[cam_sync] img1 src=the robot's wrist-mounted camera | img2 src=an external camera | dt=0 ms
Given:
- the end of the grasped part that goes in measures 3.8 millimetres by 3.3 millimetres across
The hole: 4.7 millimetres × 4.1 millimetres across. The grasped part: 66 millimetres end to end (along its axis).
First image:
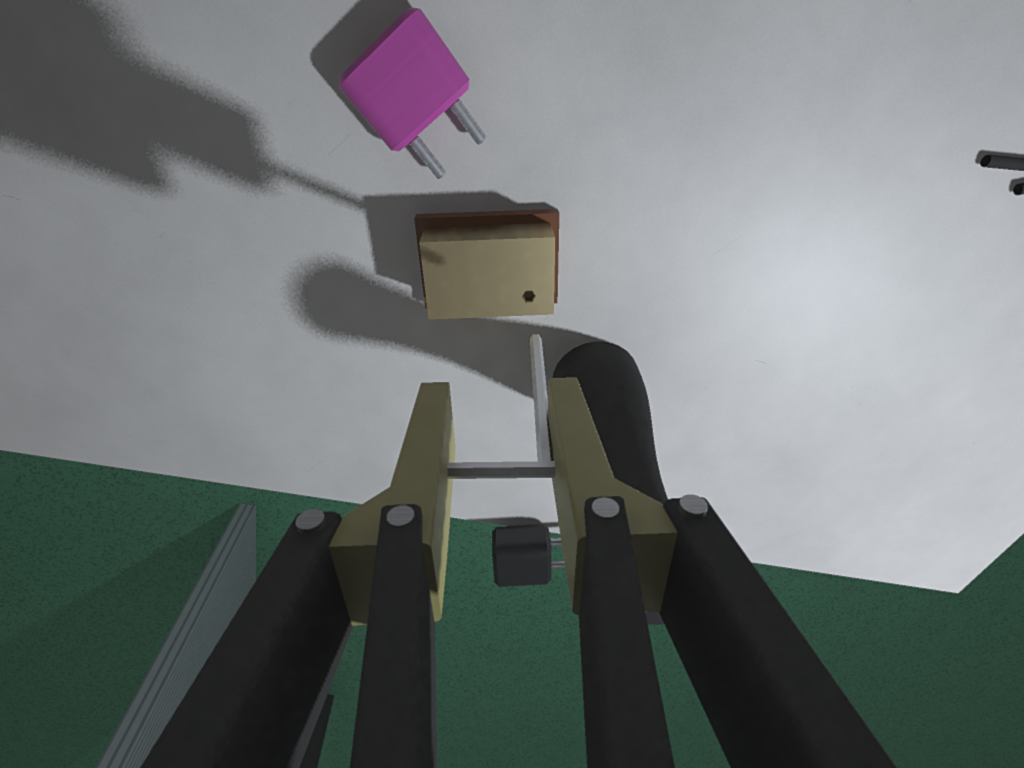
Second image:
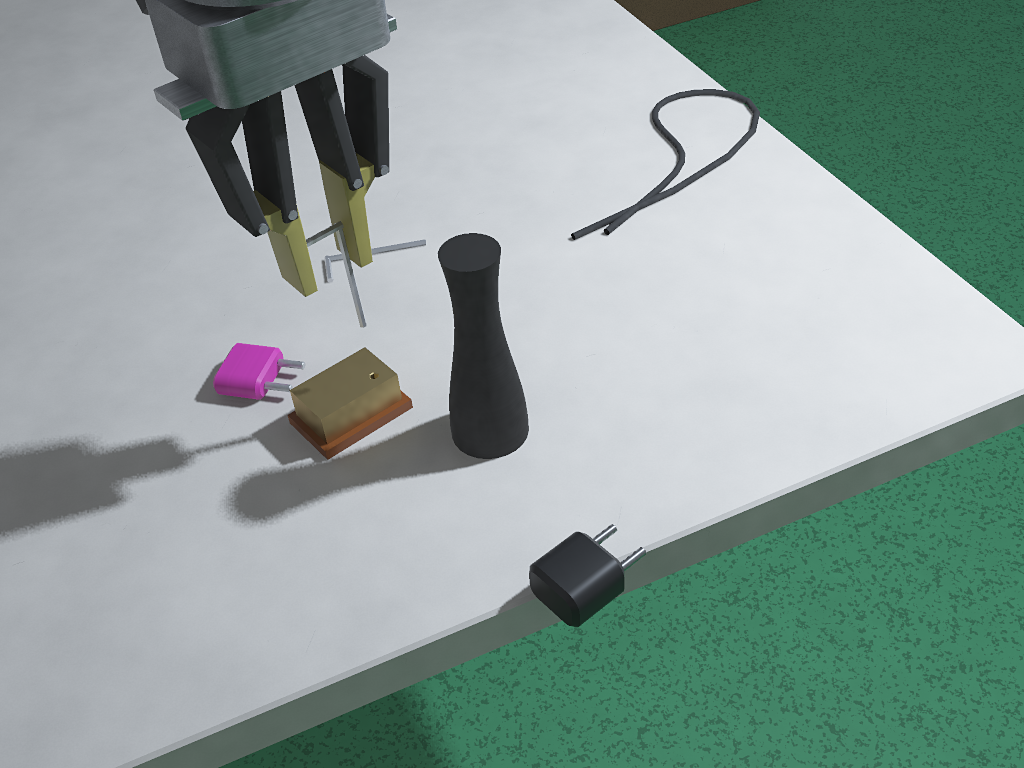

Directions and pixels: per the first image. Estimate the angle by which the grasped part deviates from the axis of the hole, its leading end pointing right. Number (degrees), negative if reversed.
2
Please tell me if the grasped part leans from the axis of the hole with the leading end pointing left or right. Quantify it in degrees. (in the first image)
right, 2 degrees
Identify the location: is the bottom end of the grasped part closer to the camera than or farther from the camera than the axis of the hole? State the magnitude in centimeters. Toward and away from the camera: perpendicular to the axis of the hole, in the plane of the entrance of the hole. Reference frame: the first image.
0.0 cm
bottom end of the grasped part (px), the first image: (535, 338)
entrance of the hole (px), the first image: (528, 296)
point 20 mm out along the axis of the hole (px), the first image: (532, 319)
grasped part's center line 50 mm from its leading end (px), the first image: (543, 432)
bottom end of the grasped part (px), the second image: (363, 325)
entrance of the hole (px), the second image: (374, 375)
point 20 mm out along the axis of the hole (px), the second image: (368, 347)
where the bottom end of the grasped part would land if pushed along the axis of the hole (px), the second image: (373, 375)
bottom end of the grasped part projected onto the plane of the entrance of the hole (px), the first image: (528, 296)
